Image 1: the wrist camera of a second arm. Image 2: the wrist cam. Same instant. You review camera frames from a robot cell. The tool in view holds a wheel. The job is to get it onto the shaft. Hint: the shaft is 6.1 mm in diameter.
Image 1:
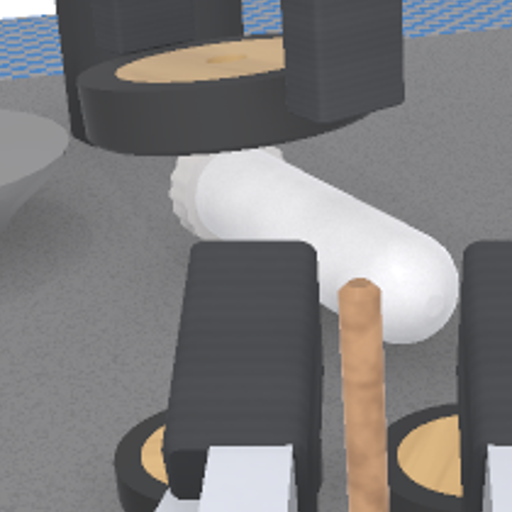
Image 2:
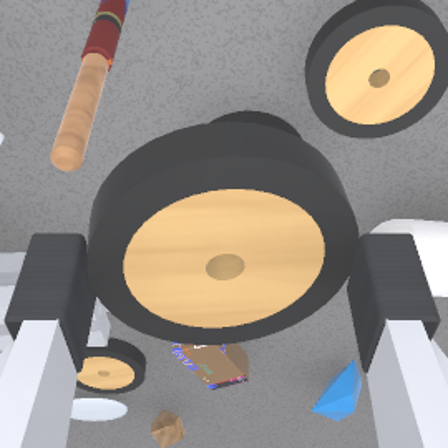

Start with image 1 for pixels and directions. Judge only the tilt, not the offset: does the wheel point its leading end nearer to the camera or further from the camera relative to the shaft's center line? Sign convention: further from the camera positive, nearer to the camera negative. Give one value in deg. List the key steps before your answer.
Leading end at [235, 119]
10 mm back along its center line: [225, 52]
If it were straight, that would be at [230, 53]
The difference has a component of 1.5 px further from the camera
At about 1.69 px/mm, that's 1.5 / 1.69 = 0.9 mm
Its back end leans asin(0.9 / 10) = 5° that way, so its leading end points nearer to the camera
Answer: -5
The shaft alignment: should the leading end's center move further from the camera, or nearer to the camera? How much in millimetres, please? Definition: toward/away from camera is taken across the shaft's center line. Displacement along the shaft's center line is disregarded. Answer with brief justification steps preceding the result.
Image 1: leading end at [235, 119], shaft at [359, 282]
Image 2: leading end at [219, 228], shaft at [64, 163]
Let g be the gap along the axis, d the offset away from image 1's camera, and s the offset to the right in image 1
s ≈ -16.2 mm
In image 1 it looks 25.2 mm out along the axis: 0.91 g + 0.41 d + 0.02 s = 25.2
In image 2 it looks 27.5 mm across the axis (right is positive): 0.98 d - 0.18 s = 27.5
Solving: g = 16.7 mm, d = 25.1 mm
Answer: nearer, 25.1 mm
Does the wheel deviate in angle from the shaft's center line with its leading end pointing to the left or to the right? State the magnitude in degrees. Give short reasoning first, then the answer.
Leading end at [235, 119]
10 mm back along its center line: [225, 52]
If it were straight, that would be at [230, 53]
The difference has a component of 4.5 px to the left
At about 6.87 px/mm, that's 4.5 / 6.87 = 0.7 mm
Its back end leans asin(0.7 / 10) = 4° that way, so its leading end points to the right
Answer: right, 4°
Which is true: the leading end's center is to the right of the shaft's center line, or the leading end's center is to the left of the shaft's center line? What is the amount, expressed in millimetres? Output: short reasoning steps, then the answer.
Leading end at [235, 119], shaft at [359, 282]
Gap along the axis ≈ 16.8 mm
Pushed straight on, it lands at [244, 224]
Its miss has a component of 110.3 px to the left
Scale that way ≈ 6.83 px/mm
Offset = 110.3 / 6.83 = 16.1 mm
Answer: left, 16.1 mm
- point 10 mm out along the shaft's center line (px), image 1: [356, 215]
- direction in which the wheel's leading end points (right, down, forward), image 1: [0.10, 0.93, 0.35]
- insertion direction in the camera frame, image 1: [0.03, 0.90, 0.43]
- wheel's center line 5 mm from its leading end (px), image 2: [222, 249]
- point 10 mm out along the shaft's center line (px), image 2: [54, 197]
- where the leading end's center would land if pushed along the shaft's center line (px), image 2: [219, 168]
